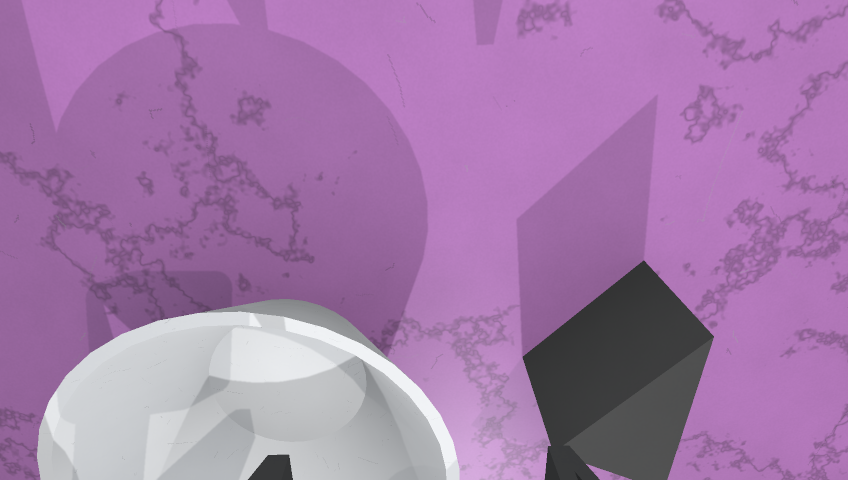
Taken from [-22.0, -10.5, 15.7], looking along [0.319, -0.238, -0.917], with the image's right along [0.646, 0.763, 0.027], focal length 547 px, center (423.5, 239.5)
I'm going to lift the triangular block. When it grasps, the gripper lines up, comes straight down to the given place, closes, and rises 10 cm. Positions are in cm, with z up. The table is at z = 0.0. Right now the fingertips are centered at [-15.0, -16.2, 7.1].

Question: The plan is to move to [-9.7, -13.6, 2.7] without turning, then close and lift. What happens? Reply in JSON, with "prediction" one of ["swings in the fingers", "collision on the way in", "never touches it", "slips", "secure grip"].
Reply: {"prediction": "secure grip"}

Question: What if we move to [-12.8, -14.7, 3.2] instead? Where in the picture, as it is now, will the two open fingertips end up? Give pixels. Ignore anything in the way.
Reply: [415, 381] and [604, 375]

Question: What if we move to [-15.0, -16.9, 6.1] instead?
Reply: [281, 455] and [514, 447]

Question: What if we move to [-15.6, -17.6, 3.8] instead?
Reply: [263, 390] and [462, 384]

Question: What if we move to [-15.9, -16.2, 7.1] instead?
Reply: [261, 452] and [521, 443]
